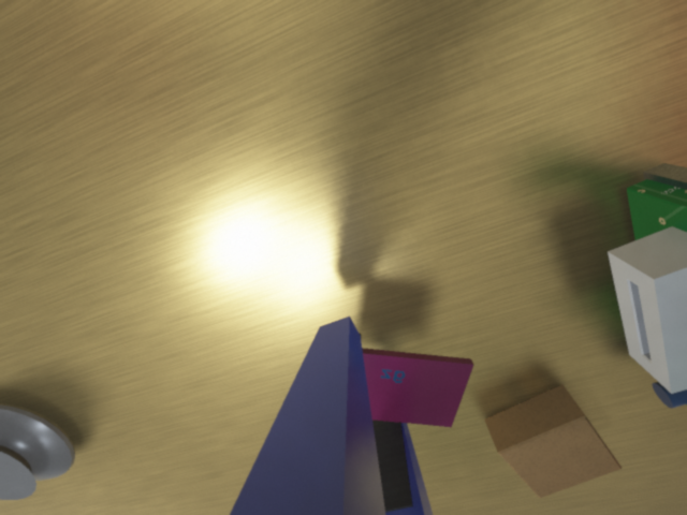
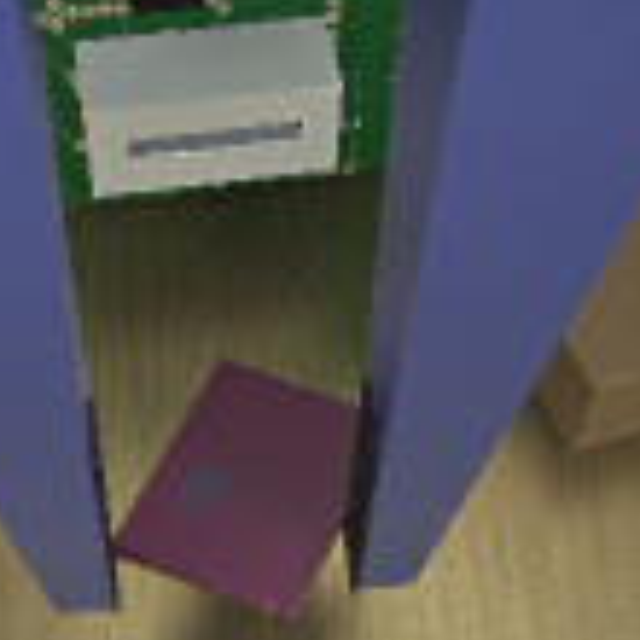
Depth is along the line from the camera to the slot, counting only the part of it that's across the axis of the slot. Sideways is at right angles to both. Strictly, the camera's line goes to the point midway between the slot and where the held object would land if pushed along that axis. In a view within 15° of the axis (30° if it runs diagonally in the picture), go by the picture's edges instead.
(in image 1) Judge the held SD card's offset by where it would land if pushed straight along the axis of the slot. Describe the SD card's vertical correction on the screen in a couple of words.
Move it up
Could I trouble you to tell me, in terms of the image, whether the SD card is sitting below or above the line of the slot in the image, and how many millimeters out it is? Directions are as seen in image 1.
Below, 2.7 mm
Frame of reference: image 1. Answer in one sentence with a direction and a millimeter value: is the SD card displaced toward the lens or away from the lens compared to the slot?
It is displaced 3.9 mm away from the lens.
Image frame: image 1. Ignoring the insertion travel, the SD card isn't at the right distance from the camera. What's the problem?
It's too far from the camera.
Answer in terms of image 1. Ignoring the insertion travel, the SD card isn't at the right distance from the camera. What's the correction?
Bring it closer to the camera.
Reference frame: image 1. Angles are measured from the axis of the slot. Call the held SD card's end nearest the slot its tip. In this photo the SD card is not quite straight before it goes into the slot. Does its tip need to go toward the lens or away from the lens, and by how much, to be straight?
Toward the lens, 27°
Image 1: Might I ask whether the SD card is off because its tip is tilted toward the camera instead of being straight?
No
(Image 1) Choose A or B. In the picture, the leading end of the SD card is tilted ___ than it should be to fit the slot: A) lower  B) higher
A
